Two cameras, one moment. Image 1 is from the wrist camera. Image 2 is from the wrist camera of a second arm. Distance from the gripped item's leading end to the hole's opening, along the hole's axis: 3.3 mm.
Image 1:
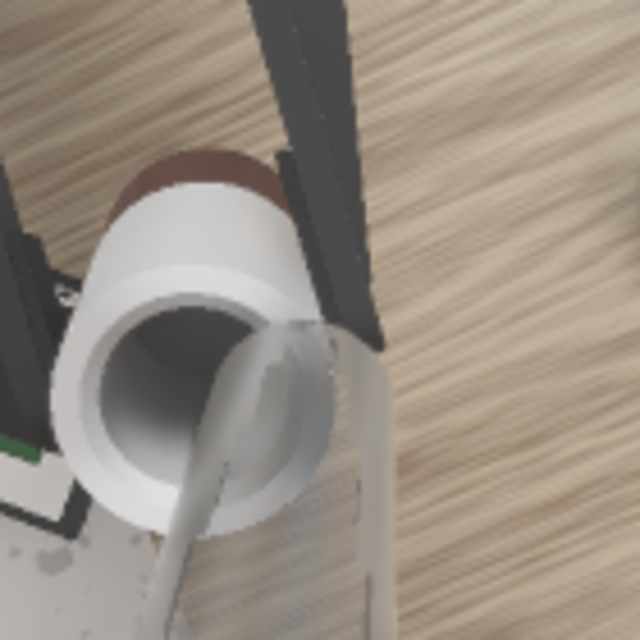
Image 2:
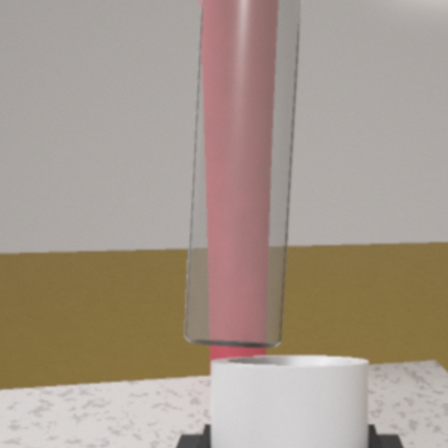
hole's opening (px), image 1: (192, 403)
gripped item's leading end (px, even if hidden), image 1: (302, 407)
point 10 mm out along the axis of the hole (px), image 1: (189, 432)
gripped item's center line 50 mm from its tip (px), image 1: (275, 584)
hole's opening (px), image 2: (289, 360)
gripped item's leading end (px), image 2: (232, 343)
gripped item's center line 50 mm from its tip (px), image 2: (246, 90)
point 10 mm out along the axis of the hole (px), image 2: (289, 309)
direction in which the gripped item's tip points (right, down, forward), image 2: [-0.06, 1.00, 0.06]
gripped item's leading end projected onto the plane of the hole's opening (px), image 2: (233, 359)
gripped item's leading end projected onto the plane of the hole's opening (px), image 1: (301, 398)
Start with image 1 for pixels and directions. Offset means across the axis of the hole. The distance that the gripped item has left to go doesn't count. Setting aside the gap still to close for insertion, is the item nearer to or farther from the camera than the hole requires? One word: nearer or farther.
nearer
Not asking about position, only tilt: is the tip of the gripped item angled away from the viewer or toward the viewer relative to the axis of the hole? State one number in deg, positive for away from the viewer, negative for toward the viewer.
0
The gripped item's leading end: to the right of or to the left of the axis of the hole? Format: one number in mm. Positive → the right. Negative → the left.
+12
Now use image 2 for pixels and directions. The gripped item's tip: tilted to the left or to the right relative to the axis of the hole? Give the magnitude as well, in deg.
left, 3°
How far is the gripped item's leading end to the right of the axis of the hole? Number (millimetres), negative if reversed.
-11
